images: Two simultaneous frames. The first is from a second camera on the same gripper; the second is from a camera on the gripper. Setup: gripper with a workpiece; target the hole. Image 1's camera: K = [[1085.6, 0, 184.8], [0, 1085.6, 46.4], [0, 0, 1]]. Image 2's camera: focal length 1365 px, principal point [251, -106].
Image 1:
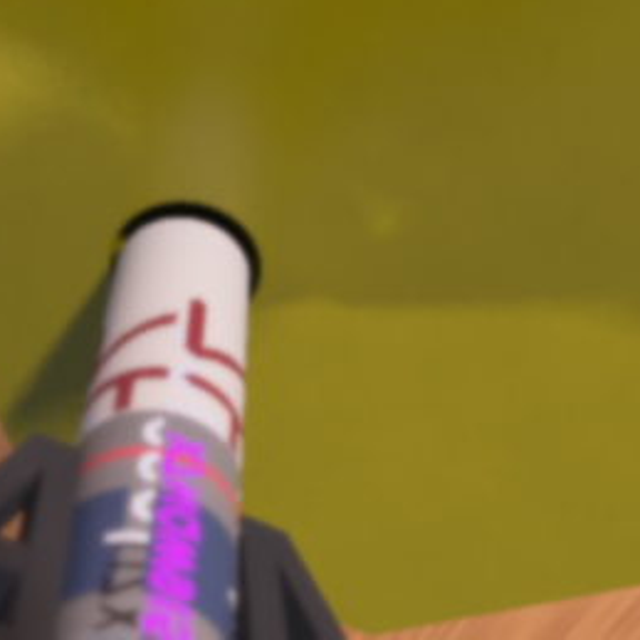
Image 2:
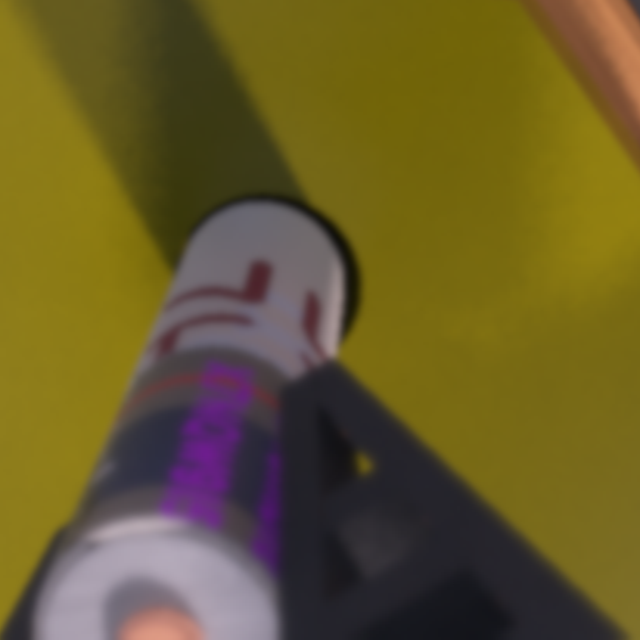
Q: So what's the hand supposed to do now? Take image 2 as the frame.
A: It's lined up and straight, so push it straight in.
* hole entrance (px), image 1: [185, 266]
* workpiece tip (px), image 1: [182, 272]
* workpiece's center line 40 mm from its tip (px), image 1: [141, 584]
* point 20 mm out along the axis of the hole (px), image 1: [167, 393]
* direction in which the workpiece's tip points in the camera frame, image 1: [0.08, -0.40, 0.91]
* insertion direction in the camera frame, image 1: [0.08, -0.40, 0.91]
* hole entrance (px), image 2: [268, 284]
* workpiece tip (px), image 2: [262, 279]
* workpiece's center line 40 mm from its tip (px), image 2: [192, 539]
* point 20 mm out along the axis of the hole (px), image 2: [241, 389]
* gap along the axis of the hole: 0.2 mm
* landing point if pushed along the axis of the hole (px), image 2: [262, 278]
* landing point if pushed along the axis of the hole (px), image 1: [182, 271]
